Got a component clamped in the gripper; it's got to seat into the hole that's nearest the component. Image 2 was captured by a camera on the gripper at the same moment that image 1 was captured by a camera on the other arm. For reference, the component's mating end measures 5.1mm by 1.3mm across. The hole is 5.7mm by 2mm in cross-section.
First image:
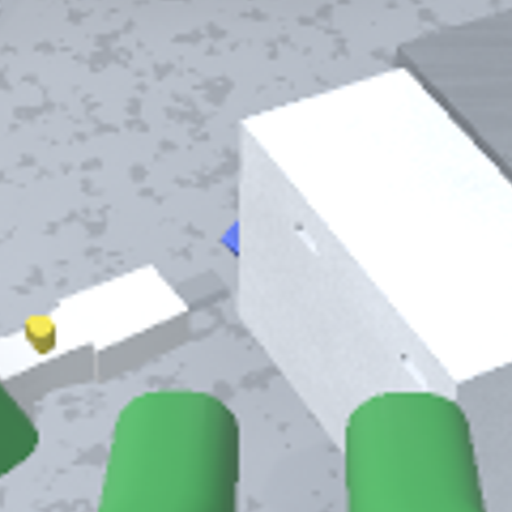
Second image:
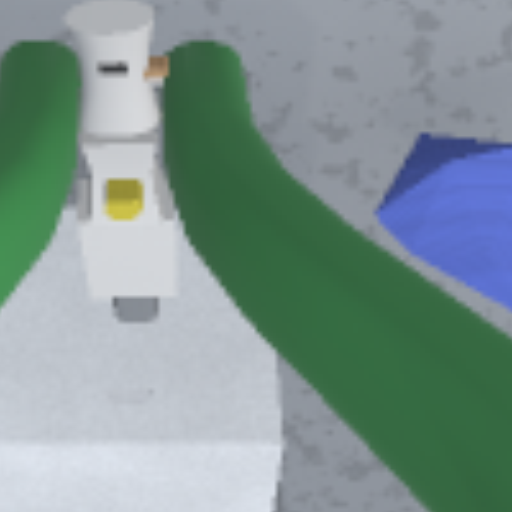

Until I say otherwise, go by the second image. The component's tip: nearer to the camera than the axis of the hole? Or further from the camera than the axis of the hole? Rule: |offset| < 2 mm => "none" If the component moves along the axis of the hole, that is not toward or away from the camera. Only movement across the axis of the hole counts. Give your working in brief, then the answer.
The second image: leading end at [137, 317], hole at [128, 396]
The first image: leading end at [220, 281], hole at [306, 238]
Let g be the gap along the axis, d the offset away from the second image's camera, and s the offset to the right in the second image
s ≈ 0.8 mm
In the second image it looks 8.8 mm out along the axis: 0.53 g + 0.85 d = 8.8
In the first image it looks 12.0 mm out along the axis: 0.92 g + 0.28 d + 0.26 s = 12.0
Solving: g = 11.9 mm, d = 2.9 mm
Final answer: Further
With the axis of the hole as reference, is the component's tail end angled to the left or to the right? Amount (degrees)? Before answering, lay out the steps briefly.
Leading end at [137, 317]
30 mm back along its center line: [120, 134]
If it were straight, that would be at [140, 140]
The difference has a component of 20.3 px to the left
At about 10.08 px/mm, that's 20.3 / 10.08 = 2.0 mm
Its tail end leans asin(2.0 / 30) = 4° that way, so its leading end points to the right
Final answer: Left, 4°
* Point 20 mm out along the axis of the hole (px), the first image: [164, 288]
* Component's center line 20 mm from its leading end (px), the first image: [80, 342]
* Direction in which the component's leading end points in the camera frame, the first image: [0.84, -0.40, 0.36]
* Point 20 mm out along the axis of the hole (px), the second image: [130, 295]
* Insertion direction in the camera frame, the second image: [0.00, 0.71, 0.71]
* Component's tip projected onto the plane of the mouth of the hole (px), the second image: [135, 375]
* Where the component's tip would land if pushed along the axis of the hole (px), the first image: [302, 252]
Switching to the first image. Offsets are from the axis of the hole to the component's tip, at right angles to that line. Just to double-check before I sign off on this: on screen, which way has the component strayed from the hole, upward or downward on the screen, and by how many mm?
Downward, 1.4 mm
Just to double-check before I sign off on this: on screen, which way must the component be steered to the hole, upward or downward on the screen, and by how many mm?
Upward, 1.4 mm
